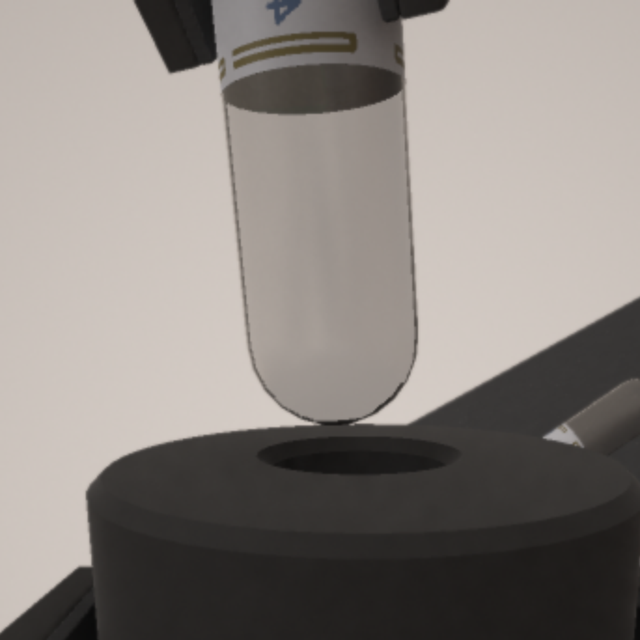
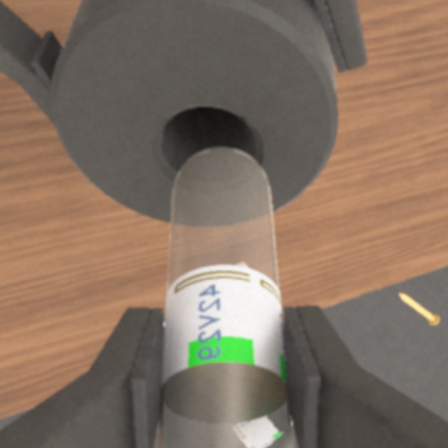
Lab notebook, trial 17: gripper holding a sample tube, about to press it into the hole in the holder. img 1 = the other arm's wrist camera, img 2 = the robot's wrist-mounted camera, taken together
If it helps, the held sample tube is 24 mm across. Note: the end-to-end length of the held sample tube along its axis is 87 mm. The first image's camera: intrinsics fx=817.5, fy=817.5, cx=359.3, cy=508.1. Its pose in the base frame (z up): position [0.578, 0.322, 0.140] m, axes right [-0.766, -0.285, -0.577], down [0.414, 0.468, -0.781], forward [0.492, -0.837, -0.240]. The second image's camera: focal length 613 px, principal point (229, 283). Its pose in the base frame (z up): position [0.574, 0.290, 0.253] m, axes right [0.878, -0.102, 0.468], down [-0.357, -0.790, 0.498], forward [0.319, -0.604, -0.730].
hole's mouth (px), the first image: (359, 453)
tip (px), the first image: (339, 423)
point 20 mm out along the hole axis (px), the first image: (359, 308)
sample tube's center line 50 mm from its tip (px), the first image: (309, 38)
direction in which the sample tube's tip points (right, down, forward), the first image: [0.07, 0.97, 0.23]
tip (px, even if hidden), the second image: (221, 165)
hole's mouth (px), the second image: (207, 151)
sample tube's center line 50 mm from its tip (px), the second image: (223, 327)
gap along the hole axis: 3.9 mm
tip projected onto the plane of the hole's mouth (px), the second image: (222, 155)
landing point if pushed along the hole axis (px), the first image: (339, 450)
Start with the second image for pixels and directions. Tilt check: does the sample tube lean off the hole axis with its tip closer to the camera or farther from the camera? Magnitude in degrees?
farther, 1°
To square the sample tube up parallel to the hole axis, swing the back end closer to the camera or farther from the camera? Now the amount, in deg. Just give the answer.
farther, 1°
